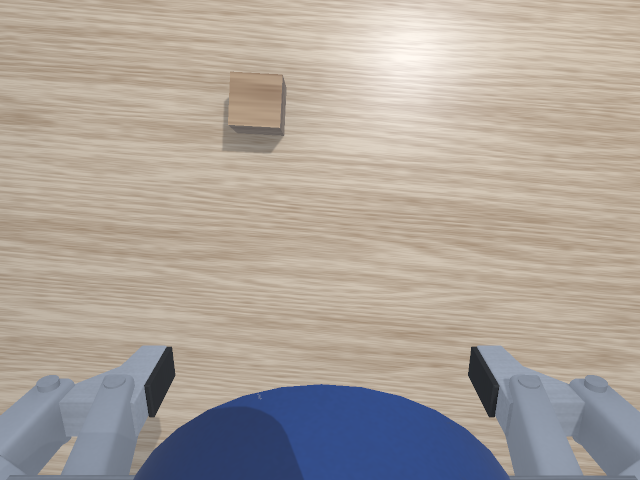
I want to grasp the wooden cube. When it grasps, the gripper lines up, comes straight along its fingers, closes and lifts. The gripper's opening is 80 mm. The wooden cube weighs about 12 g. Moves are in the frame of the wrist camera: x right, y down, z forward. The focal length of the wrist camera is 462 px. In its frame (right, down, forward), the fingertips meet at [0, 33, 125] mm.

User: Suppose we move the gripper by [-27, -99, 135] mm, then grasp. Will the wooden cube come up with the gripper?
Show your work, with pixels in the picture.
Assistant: Open fingertips: [202, 122] and [344, 122]
Their height above the table: 10 mm
Way in: clear.
The fingers overlap it by 18 mm from their tips.
Width at the pads: 28 mm
Once gripped, the pads press on it head-on.
Weight: about 12 g
Center of mass: [258, 105]
The pads can hold that.
Answer: Yes

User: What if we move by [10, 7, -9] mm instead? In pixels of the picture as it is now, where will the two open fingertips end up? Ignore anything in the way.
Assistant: [203, 399] and [521, 399]

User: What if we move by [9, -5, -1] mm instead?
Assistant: [205, 340] and [501, 340]

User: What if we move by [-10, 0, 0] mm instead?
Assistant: [138, 360] and [433, 360]

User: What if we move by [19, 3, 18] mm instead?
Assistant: [254, 353] and [512, 353]

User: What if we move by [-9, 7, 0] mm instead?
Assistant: [142, 385] and [437, 385]

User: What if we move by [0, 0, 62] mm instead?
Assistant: [222, 320] and [419, 320]

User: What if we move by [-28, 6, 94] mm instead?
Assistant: [177, 320] and [346, 320]

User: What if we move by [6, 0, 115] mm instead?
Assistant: [255, 302] and [409, 302]
